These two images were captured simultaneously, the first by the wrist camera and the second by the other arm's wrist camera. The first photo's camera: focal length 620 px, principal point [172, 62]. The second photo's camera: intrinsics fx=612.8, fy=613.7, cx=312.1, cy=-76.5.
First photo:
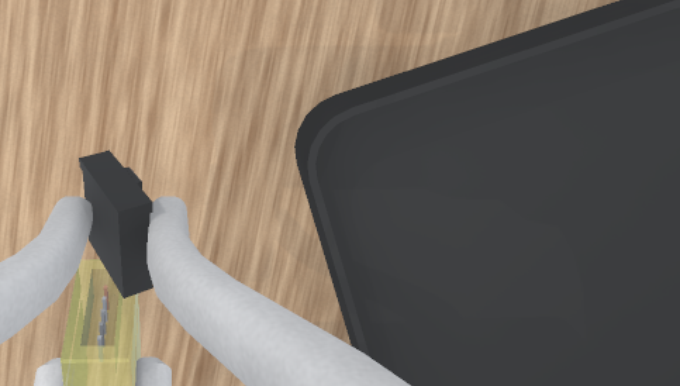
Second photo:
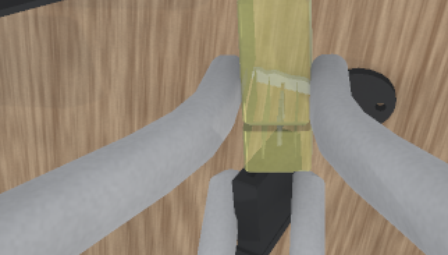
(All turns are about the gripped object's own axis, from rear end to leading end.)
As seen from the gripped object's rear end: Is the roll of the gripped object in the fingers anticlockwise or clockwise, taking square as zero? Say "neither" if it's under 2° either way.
anticlockwise

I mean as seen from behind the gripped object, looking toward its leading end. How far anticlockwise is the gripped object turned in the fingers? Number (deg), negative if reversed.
25.7

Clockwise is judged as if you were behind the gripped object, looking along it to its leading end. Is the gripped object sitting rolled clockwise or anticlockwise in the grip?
anticlockwise
